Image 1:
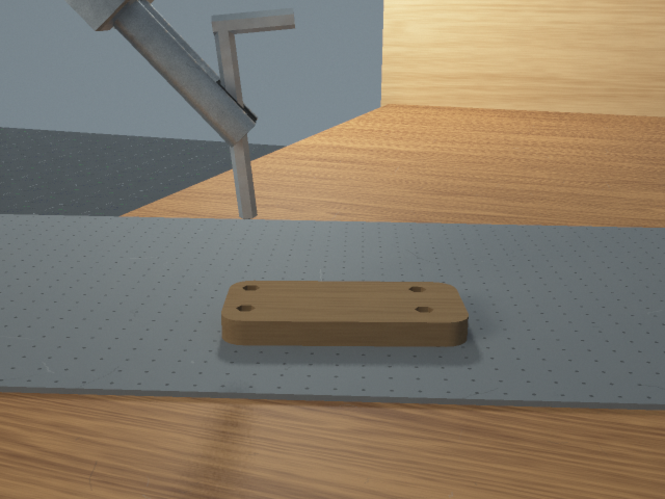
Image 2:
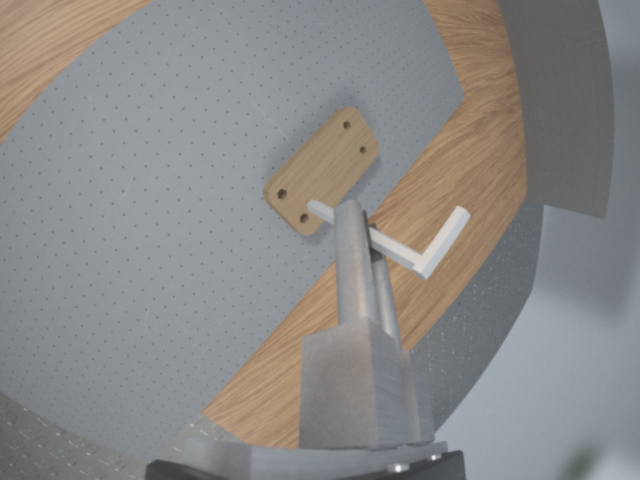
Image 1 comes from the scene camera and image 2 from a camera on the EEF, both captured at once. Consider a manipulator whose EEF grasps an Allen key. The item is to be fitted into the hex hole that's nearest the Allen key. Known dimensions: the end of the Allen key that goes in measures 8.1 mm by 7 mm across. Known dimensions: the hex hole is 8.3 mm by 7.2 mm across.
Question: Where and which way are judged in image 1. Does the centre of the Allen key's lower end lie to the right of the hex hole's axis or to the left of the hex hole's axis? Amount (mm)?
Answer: left, 0.5 mm

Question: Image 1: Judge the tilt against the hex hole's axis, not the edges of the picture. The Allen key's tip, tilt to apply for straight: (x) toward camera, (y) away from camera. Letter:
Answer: x

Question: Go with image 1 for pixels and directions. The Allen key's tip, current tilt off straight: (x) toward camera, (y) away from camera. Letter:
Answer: y

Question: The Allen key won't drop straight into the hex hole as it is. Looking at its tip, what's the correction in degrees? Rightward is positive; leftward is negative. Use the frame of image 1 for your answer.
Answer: -6°

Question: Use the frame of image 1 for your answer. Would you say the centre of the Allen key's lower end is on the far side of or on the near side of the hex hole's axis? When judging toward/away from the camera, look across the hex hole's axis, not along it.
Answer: near side

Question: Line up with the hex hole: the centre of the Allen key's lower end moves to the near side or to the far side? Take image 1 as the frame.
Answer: far side
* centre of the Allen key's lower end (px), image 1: (248, 216)
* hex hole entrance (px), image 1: (251, 287)
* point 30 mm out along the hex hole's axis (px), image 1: (249, 224)
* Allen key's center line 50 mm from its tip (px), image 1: (233, 103)
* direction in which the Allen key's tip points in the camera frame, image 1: [0.08, 0.92, 0.38]
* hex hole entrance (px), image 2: (282, 194)
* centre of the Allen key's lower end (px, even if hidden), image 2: (312, 205)
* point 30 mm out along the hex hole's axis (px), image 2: (304, 199)
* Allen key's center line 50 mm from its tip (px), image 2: (369, 236)
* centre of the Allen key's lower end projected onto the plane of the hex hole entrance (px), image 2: (285, 198)
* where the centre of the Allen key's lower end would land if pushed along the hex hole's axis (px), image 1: (249, 290)

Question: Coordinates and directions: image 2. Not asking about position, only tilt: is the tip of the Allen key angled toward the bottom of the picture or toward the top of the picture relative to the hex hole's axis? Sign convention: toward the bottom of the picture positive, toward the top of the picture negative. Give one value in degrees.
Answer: -8

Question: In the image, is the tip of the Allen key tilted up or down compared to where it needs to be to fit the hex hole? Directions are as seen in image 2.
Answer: up

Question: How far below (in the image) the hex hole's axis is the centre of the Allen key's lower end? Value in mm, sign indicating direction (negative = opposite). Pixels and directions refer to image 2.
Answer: 2.1

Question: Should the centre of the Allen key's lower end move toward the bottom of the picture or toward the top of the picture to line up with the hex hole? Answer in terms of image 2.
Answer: up
